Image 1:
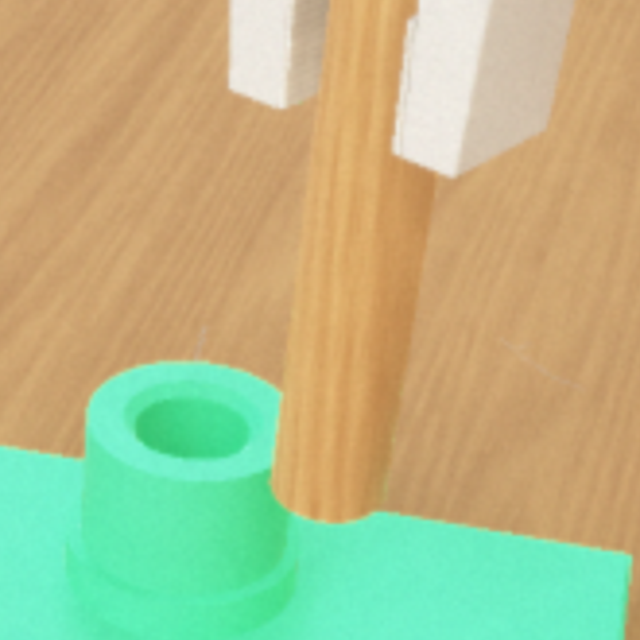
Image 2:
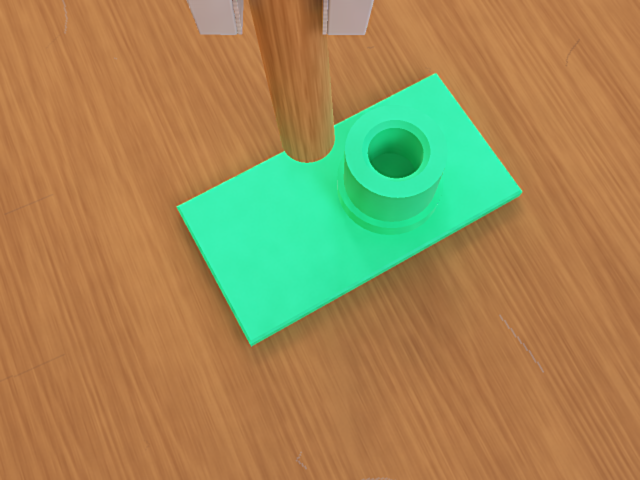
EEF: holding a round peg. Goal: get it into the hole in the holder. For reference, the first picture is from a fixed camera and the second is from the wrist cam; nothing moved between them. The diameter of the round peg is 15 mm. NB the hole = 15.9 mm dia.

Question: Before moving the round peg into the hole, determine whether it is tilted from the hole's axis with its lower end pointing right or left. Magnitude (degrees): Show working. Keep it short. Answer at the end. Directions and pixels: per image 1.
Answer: Lower end at [328, 486]
50 mm back along its center line: [375, 155]
If it were straight, that would be at [370, 143]
The difference has a component of 5.1 px right
At about 8.55 px/mm, that's 5.1 / 8.55 = 0.6 mm
Its tail end leans asin(0.6 / 50) = 1° that way, so its lower end points left
Answer: Left, 1°
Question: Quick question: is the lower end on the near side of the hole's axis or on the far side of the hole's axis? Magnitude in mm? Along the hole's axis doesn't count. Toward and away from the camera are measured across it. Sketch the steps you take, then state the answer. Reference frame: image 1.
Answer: Image 1: lower end at [328, 486], hole at [193, 419]
Image 2: lower end at [308, 138], hole at [396, 150]
Let g be the gap along the axis, d the offset away from image 1's camera, and s the offset to the right in image 1
s ≈ 18.6 mm
In image 1 it looks -7.1 mm out along the axis: 0.83 g + 0.56 d - 0.02 s = -7.1
In image 2 it looks -1.6 mm out along the axis: 0.45 g - 0.59 d - 0.67 s = -1.6
Solving: g = 2.8 mm, d = -16.2 mm
Answer: Near side, 16.2 mm
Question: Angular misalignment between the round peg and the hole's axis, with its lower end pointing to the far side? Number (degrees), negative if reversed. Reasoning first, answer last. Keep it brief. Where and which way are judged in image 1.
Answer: If it were straight, the round peg would be seen about 55° from end-on
It's seen about 52° from end-on
Its tail end leans 55 - 52 = 3° to the near side, so its lower end points to the far side
Answer: 3
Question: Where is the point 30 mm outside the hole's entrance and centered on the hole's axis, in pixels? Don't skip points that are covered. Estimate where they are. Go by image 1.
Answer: [209, 227]
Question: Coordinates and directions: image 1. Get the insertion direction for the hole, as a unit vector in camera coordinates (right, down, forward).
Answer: [-0.03, 0.82, 0.57]
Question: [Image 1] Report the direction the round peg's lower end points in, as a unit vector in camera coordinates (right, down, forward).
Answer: [-0.03, 0.79, 0.62]
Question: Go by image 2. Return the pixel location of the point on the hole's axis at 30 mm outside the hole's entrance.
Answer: [408, 93]
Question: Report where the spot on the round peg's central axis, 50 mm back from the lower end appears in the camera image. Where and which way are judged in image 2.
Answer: [289, 18]
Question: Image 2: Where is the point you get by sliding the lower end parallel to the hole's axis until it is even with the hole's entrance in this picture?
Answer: [308, 143]
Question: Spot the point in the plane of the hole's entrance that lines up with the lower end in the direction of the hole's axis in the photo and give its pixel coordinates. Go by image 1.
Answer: [326, 504]
